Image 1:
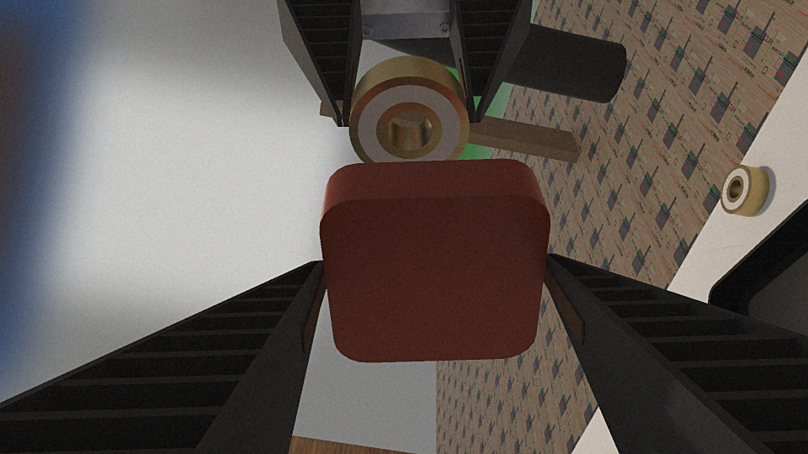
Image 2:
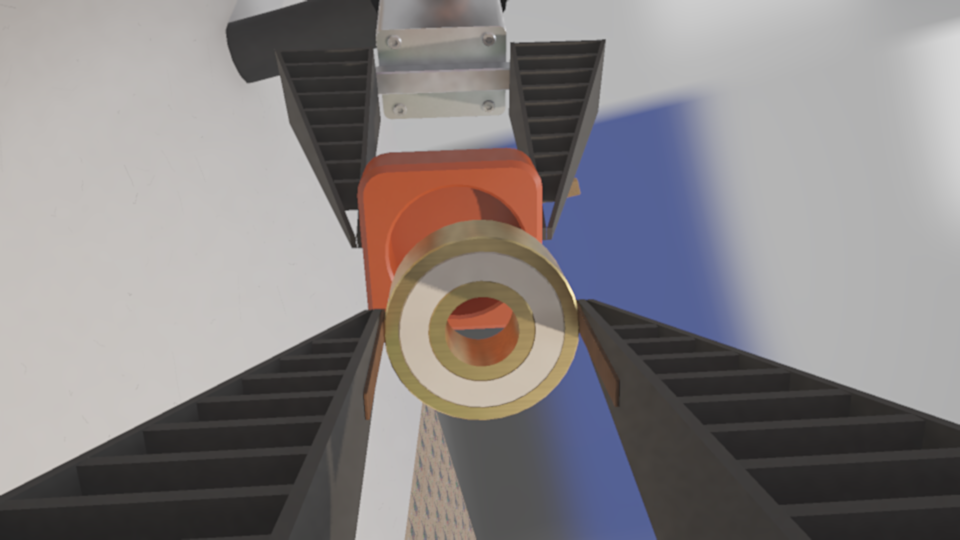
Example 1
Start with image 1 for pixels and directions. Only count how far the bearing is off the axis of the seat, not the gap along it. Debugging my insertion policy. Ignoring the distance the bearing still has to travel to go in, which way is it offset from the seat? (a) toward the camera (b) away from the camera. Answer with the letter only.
a
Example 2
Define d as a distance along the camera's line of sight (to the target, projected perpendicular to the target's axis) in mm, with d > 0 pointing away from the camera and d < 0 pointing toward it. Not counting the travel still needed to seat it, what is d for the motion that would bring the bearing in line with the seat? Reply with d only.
6.4
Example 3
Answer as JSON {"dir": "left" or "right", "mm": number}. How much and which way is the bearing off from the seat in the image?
{"dir": "left", "mm": 2.9}
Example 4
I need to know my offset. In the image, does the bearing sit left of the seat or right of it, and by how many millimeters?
Left of it, 2.9 mm
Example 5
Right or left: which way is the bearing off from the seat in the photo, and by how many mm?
Left, 2.9 mm
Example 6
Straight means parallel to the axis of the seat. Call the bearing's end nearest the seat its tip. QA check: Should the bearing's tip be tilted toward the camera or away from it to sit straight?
The tip should be tilted 5° toward the camera.
